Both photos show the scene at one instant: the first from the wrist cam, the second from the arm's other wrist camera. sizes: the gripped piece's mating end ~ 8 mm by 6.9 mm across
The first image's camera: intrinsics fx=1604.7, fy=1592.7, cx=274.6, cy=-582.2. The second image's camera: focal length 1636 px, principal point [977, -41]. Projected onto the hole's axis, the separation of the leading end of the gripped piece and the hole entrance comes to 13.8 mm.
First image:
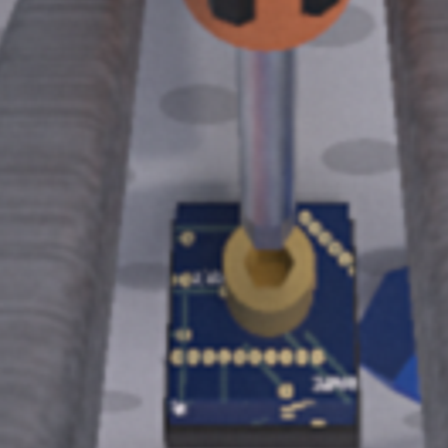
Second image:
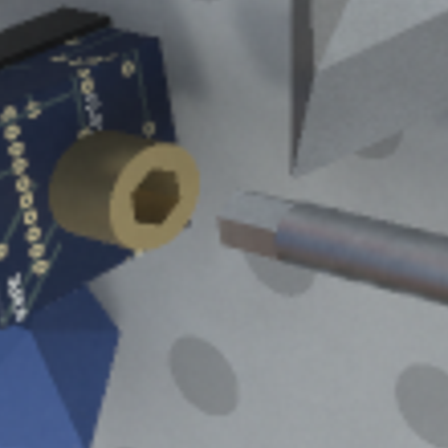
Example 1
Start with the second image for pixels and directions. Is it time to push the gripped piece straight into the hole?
Yes. It's lined up and straight, so push it straight in.
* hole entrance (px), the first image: [268, 262]
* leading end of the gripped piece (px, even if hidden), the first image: [268, 226]
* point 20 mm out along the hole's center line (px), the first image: [268, 209]
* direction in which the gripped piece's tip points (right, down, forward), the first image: [0.00, 0.74, 0.67]
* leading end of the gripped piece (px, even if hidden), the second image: [237, 217]
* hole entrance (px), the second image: [156, 197]
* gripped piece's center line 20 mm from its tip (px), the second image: [363, 249]
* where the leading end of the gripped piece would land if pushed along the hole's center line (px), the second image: [156, 197]
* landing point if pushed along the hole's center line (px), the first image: [268, 262]

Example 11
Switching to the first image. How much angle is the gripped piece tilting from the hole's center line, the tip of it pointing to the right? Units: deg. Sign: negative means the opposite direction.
0
